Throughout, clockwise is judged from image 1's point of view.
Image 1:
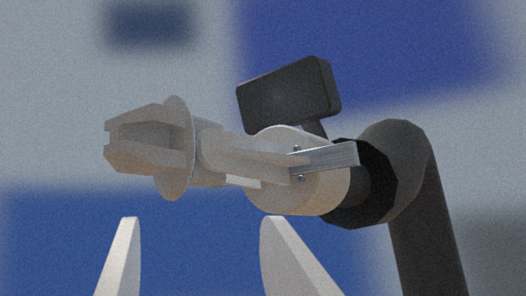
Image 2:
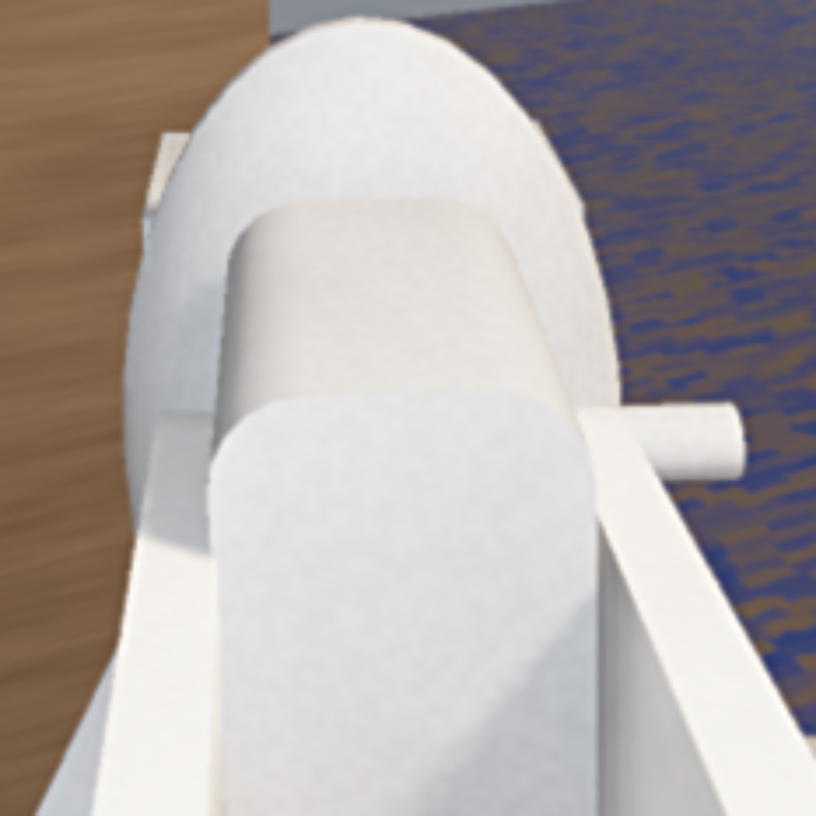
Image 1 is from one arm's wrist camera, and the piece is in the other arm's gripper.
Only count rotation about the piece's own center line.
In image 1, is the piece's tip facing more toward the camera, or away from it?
toward
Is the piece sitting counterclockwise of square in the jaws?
no
